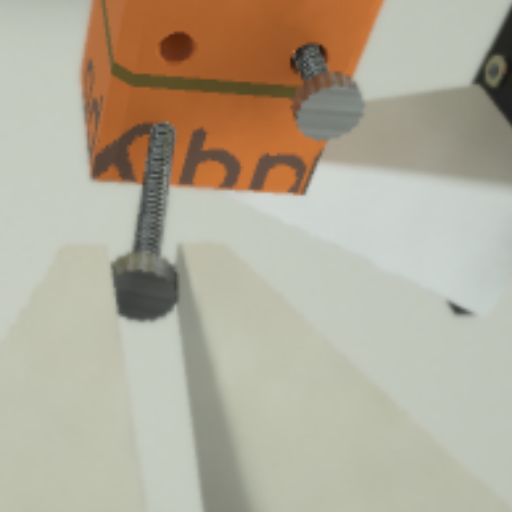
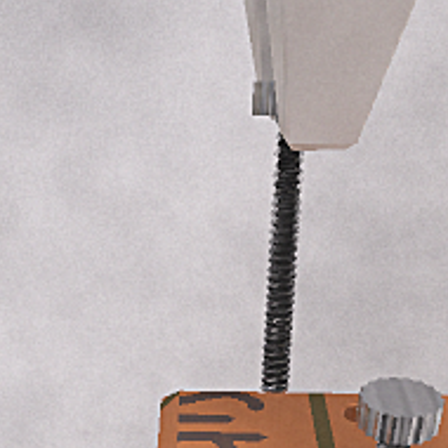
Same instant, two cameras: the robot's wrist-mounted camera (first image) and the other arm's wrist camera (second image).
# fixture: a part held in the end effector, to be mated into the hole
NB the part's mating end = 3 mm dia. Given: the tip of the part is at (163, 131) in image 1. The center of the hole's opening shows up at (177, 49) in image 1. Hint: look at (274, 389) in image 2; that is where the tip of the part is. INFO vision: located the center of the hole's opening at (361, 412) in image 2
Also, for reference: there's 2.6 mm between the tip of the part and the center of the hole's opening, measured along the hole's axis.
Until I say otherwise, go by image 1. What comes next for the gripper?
Tilt the part's back end 11° to the right and 5° away from the viewer, pivoting on its leading end. Shift the part 3.3 mm to the right and 8.8 mm toward the viewer. Then guide it straight in.
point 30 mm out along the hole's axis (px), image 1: (218, 233)
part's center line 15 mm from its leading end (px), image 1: (152, 213)
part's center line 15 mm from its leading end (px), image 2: (284, 235)
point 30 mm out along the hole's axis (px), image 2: (408, 93)
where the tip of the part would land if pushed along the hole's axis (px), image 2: (272, 412)
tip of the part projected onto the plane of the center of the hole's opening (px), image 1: (161, 117)
